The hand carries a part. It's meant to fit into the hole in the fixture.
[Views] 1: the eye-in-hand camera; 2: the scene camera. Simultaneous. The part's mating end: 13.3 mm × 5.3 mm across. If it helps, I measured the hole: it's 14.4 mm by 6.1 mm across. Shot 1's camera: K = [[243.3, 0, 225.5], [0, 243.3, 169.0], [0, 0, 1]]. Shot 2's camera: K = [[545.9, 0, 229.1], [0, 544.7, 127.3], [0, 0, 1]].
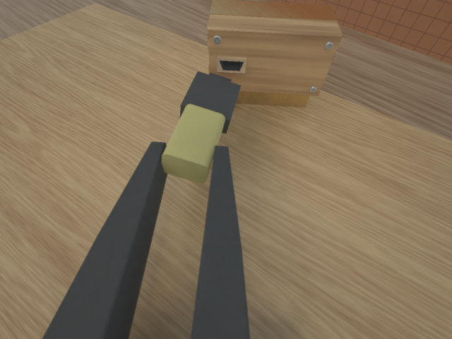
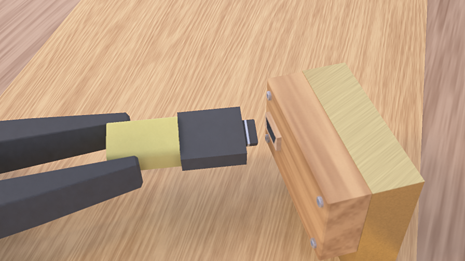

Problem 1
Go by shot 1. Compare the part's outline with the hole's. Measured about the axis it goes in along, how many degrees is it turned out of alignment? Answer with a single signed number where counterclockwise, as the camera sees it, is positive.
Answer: -11 degrees
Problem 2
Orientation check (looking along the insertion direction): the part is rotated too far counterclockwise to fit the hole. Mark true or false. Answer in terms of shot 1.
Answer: False
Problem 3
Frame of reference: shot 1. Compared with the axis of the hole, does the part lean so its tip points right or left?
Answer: right
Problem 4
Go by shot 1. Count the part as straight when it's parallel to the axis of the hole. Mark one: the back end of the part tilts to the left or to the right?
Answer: left
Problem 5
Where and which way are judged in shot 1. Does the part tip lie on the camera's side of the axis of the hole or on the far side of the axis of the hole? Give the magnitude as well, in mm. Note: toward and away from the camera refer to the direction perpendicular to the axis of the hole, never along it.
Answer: 6.7 mm to the far side
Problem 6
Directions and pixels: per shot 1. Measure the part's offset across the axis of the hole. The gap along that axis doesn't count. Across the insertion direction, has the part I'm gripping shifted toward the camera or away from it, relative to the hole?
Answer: It has shifted away from the camera.
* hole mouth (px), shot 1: (231, 66)
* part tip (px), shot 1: (220, 79)
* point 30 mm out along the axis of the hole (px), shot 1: (228, 98)
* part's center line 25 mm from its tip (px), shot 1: (209, 106)
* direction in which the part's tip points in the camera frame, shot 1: [0.22, -0.79, 0.57]
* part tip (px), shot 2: (256, 133)
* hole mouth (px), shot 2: (270, 131)
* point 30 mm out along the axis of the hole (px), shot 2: (206, 145)
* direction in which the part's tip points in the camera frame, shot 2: [0.99, -0.10, 0.06]
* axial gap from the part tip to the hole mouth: 4.8 mm
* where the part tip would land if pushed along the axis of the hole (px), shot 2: (266, 131)
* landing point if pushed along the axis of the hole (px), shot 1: (220, 74)
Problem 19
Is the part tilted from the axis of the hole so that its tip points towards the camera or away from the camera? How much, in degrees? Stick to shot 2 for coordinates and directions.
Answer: 6° towards
